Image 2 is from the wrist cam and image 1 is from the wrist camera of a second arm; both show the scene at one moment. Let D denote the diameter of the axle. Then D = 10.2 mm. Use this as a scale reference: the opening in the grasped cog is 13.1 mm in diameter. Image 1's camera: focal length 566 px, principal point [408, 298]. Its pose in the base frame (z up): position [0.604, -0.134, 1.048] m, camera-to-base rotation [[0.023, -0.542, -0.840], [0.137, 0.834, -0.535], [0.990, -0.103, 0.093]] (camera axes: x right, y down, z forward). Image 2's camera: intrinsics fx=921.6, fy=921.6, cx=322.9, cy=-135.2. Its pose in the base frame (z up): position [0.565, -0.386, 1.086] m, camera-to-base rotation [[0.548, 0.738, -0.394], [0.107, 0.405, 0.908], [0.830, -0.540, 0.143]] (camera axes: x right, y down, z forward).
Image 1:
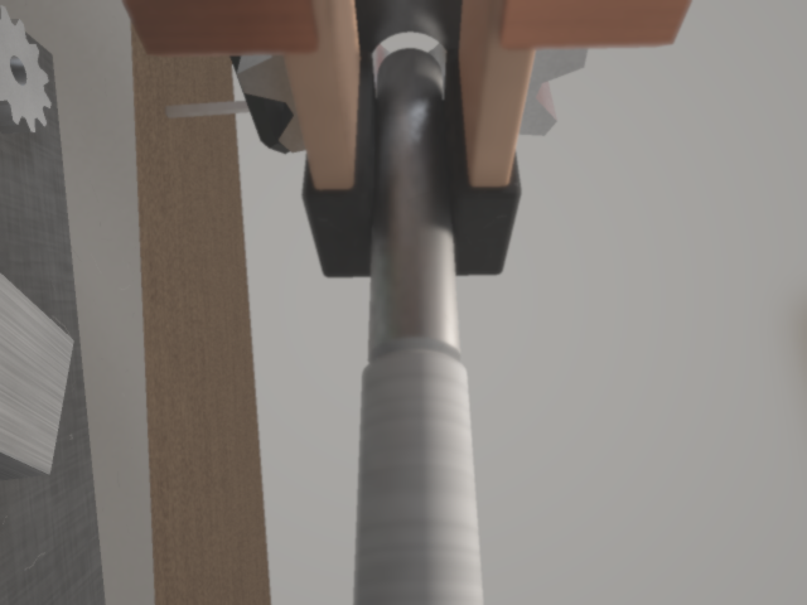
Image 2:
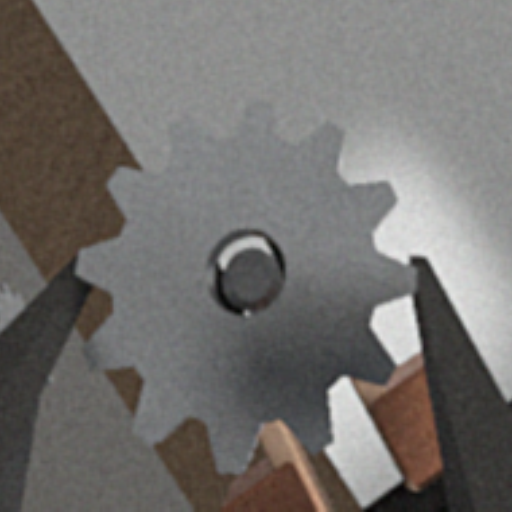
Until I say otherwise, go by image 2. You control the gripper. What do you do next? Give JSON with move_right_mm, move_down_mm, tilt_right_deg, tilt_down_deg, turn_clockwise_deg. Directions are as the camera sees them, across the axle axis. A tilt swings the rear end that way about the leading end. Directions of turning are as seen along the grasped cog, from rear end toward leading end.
{"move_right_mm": -0.1, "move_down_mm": 0.0, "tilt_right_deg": 0, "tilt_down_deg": 0, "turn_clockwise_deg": 0}
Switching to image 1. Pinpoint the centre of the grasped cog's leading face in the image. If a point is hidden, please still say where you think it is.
[410, 70]
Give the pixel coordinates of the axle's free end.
[409, 71]
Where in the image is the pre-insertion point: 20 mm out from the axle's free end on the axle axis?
[408, 1]
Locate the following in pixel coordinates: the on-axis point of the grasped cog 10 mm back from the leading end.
[409, 33]
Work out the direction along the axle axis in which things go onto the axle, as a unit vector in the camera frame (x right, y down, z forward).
[0.01, 0.84, -0.54]
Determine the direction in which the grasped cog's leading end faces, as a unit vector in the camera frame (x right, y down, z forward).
[0.01, 0.84, -0.54]
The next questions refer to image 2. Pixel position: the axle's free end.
[250, 277]
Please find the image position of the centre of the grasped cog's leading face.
[251, 277]
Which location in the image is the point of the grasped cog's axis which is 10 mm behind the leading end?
[247, 272]
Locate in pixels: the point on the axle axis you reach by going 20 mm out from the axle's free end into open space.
[242, 267]
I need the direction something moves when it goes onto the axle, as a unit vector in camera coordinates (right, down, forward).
[0.00, 0.47, 0.88]
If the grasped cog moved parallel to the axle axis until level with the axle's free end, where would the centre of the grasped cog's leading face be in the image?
[251, 277]
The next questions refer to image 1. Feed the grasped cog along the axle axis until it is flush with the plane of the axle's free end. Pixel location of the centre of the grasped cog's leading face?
[410, 71]
